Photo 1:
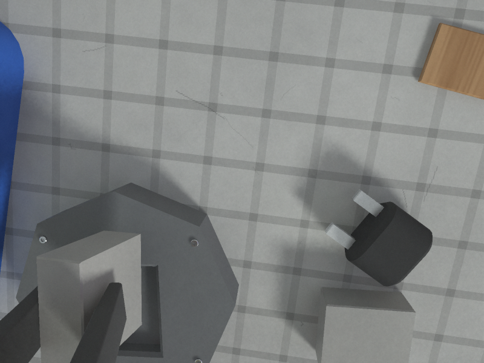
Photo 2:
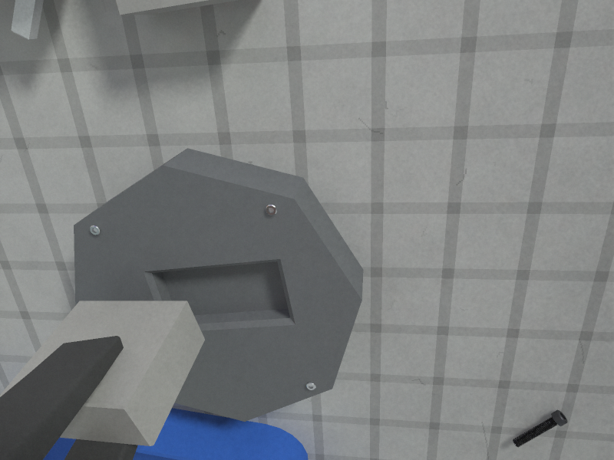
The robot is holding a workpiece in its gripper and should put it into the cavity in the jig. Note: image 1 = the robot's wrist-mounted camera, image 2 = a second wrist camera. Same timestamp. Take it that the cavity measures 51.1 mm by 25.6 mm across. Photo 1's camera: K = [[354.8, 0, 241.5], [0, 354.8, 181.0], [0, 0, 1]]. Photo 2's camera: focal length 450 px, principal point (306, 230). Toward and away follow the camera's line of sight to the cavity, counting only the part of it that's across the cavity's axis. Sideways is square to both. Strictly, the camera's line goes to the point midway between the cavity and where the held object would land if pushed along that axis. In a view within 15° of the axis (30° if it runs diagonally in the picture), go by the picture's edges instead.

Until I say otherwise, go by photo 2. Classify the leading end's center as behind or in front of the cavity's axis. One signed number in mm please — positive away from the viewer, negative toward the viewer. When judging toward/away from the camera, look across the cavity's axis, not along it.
17.0
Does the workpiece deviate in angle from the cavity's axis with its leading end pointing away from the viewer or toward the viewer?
toward
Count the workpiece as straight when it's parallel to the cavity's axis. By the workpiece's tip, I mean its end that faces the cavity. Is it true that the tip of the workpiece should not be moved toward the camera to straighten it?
Yes
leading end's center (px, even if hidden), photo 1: (123, 277)
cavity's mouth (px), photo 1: (133, 311)
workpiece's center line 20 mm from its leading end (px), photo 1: (97, 293)
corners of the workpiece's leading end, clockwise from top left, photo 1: (106, 231), (140, 234), (141, 322), (107, 317)
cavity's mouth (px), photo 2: (219, 298)
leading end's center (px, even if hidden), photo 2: (142, 318)
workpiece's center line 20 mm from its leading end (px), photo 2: (114, 362)
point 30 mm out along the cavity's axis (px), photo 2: (191, 349)
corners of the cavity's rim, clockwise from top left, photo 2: (149, 275), (276, 264), (289, 321), (169, 328)
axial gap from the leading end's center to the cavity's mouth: 12.4 mm
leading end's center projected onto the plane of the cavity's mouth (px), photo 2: (157, 300)
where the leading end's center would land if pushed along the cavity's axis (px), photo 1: (133, 266)
